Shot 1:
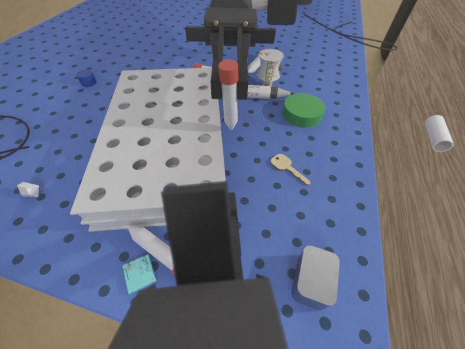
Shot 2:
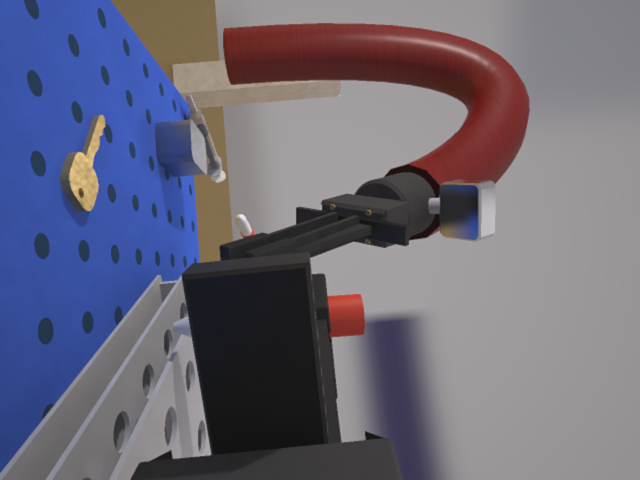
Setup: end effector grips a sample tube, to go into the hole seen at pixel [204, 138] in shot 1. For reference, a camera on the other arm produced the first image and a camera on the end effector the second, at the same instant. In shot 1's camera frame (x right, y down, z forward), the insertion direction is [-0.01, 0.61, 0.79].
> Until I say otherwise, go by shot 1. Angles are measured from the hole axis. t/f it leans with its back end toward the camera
true

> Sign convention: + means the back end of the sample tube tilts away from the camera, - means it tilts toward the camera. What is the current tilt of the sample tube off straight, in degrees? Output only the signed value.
-3

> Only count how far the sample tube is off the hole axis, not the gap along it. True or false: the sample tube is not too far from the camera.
False

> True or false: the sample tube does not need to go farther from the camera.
True

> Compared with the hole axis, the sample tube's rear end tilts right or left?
Left

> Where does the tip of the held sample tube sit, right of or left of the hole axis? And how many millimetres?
Right, 29 mm

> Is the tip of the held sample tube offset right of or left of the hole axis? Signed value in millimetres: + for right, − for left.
29
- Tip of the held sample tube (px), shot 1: (231, 128)
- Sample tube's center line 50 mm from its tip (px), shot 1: (229, 87)
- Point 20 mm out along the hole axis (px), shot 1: (202, 122)
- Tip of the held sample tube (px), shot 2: (174, 327)
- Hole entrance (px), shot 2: (190, 377)
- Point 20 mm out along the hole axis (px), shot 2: (238, 372)
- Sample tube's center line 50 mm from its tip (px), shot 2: (307, 318)
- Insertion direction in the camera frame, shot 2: [-1.00, 0.09, -0.02]
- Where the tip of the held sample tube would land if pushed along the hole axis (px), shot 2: (171, 327)
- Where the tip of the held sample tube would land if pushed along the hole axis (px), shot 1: (231, 129)

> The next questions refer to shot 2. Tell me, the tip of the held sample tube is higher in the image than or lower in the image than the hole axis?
Higher

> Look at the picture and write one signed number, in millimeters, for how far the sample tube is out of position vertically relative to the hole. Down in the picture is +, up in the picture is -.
-20 mm
